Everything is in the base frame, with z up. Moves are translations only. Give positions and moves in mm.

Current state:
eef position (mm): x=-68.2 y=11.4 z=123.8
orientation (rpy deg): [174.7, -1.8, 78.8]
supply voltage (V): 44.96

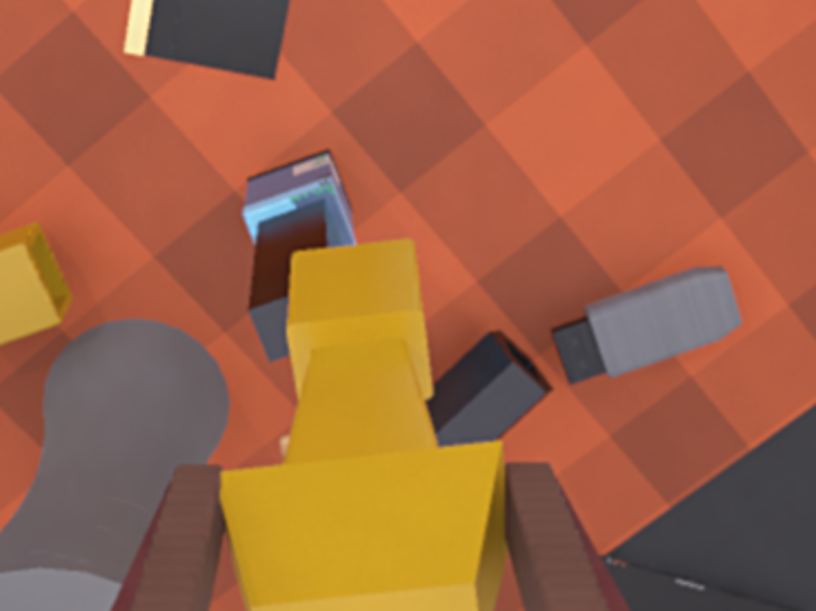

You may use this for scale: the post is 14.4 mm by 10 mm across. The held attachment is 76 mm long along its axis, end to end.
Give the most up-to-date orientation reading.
[174.7, -1.8, 78.8]
